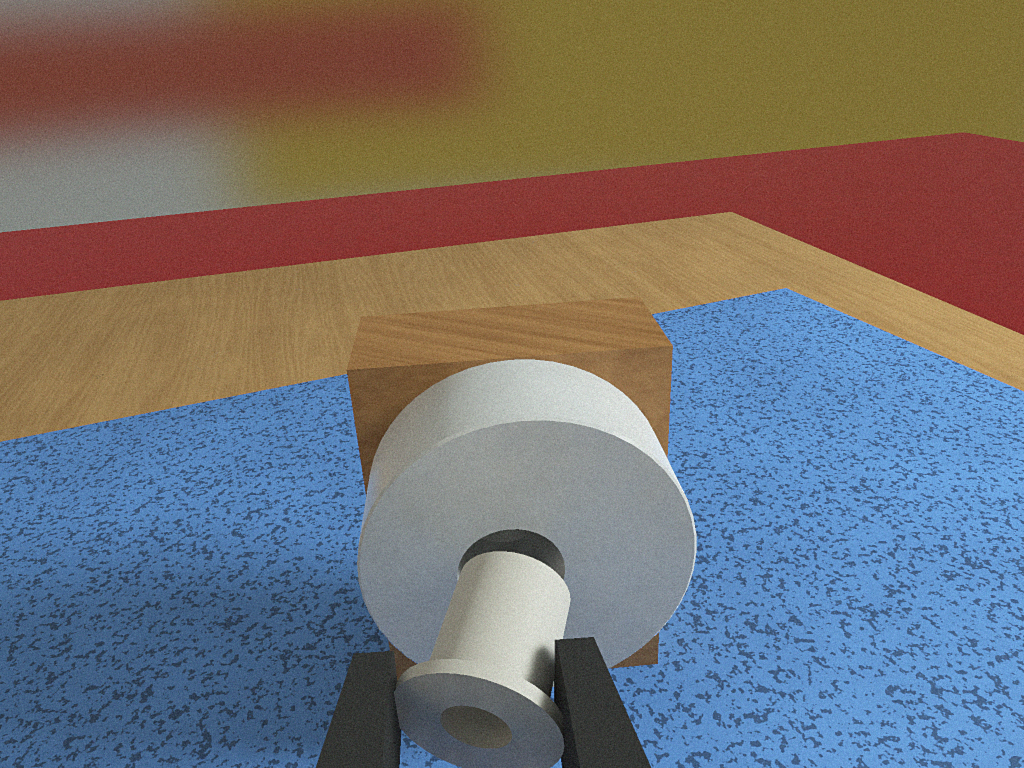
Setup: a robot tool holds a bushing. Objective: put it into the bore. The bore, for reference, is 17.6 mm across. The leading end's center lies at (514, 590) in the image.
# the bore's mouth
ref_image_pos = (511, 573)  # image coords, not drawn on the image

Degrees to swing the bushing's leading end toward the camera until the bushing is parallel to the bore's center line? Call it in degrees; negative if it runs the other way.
-10

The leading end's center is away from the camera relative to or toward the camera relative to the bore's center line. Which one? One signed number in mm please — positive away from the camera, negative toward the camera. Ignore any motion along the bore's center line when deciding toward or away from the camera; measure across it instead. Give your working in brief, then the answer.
Leading end at (514, 590), bore at (511, 573)
Gap along the axis ≈ 7.5 mm
Pushed straight in, it lands at (510, 559)
Its miss has a component of 14.4 px toward the camera
Scale that way ≈ 4.91 px/mm
Offset = 14.4 / 4.91 = 2.9 mm
=> -2.9

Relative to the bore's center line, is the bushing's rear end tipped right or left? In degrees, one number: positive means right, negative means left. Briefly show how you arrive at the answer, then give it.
Leading end at (514, 590)
20 mm back along its center line: (480, 710)
If it were straight, that would be at (526, 694)
The difference has a component of 48.3 px left
At about 7.65 px/mm, that's 48.3 / 7.65 = 6.3 mm
Its rear end leans asin(6.3 / 20) = 18° that way, so its leading end points right
=> -18
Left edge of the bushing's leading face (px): (460, 583)
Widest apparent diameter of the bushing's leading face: 113 px
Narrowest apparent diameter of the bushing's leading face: 70 px
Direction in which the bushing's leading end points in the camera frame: [0.23, -0.59, 0.78]
